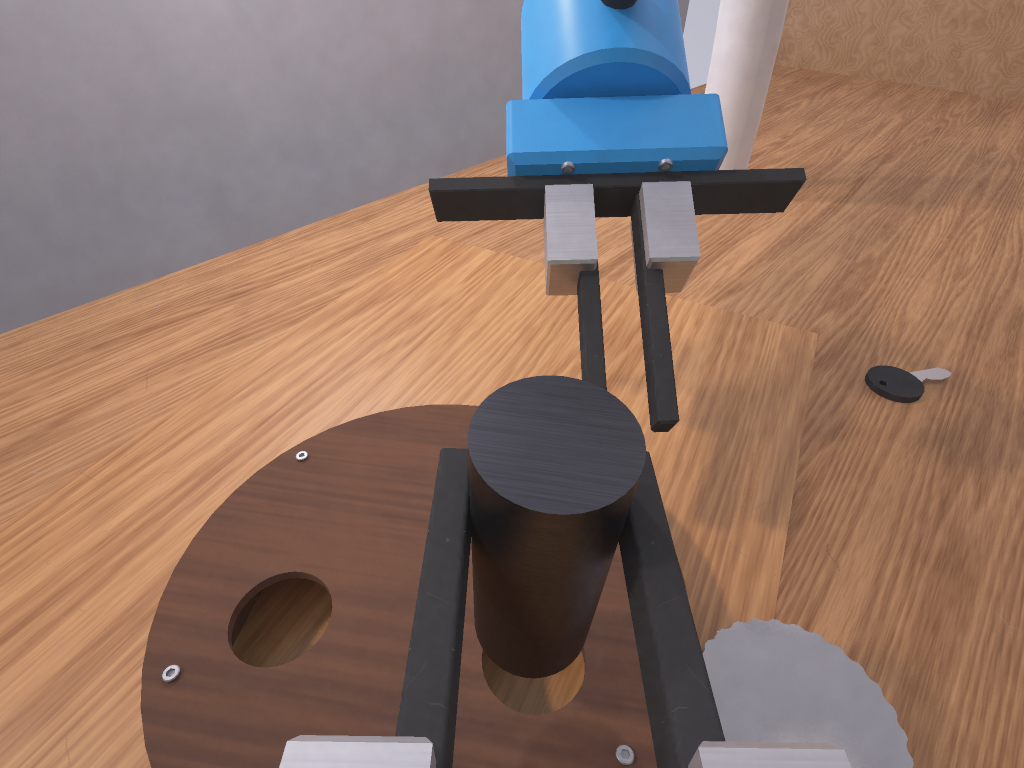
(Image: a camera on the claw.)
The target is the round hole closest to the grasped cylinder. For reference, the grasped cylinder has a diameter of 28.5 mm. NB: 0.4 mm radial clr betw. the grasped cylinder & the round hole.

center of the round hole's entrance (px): x=533, y=657
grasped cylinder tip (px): x=531, y=616
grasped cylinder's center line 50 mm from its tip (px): x=547, y=505
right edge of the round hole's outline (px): x=585, y=664
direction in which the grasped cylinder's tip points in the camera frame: [-0.03, 0.71, 0.71]
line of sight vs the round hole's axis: 24.0°
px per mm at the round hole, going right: 3.6
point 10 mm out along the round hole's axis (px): x=535, y=641
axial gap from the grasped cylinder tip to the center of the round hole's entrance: 26 mm
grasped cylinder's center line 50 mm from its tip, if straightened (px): x=541, y=486
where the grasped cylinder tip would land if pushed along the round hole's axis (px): x=527, y=662

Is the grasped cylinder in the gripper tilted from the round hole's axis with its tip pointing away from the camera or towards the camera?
away

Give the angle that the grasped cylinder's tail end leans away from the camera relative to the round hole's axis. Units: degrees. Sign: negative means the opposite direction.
-4.9

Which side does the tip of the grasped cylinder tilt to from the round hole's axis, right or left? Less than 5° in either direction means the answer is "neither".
neither

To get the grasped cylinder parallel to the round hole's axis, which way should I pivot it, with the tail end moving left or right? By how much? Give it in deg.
left, 1.4°

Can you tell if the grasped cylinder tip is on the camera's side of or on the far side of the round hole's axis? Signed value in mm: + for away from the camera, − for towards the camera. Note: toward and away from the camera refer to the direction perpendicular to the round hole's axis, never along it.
-2

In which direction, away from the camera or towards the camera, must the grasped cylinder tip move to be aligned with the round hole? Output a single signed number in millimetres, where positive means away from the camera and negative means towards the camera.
2
